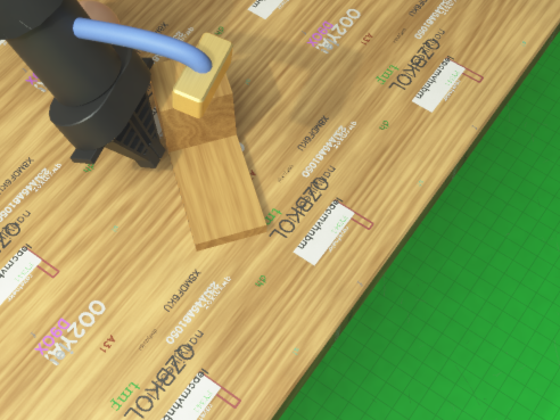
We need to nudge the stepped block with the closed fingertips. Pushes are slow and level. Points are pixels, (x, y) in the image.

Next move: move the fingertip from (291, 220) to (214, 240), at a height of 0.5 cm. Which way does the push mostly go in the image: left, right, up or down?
left

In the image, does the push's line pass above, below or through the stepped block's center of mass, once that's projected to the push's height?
Below it

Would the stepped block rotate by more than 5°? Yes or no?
Yes
